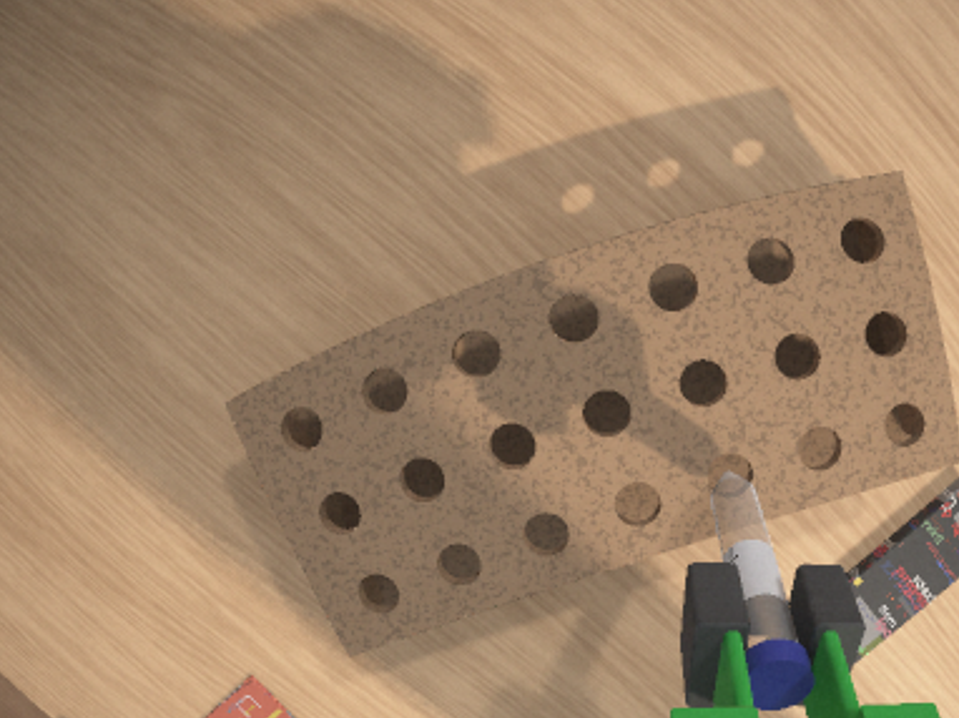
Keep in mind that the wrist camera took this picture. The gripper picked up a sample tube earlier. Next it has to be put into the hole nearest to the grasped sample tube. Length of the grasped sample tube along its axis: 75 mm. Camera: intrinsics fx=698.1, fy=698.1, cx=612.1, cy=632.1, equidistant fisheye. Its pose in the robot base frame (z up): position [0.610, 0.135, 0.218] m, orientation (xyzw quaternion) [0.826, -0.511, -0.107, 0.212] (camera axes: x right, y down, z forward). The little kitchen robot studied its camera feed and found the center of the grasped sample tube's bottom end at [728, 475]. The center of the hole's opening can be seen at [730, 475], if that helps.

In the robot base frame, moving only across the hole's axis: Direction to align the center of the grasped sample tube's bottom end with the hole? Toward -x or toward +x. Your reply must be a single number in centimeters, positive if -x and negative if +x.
-0.01

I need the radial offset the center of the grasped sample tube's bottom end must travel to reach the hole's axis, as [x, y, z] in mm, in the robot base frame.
[0.1, -1.0, 0.0]

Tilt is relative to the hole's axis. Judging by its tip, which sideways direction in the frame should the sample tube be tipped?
Left

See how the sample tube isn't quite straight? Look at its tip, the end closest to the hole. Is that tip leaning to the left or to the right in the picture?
Right

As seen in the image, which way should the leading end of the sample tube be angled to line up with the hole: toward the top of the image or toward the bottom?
bottom

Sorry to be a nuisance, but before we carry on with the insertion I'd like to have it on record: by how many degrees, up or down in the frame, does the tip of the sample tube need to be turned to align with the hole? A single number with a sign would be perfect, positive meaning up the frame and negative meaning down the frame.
-17°

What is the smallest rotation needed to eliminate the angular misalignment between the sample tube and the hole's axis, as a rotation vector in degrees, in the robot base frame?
[-6, 16, 0]

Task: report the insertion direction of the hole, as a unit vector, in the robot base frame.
[0.00, 0.00, -1.00]
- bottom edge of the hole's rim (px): [729, 497]
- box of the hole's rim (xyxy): [707, 453, 752, 497]
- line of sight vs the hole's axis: 19°
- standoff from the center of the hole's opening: 0.17 cm
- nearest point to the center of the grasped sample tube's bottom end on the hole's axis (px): [731, 477]
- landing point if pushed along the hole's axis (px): [726, 474]
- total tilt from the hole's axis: 17°
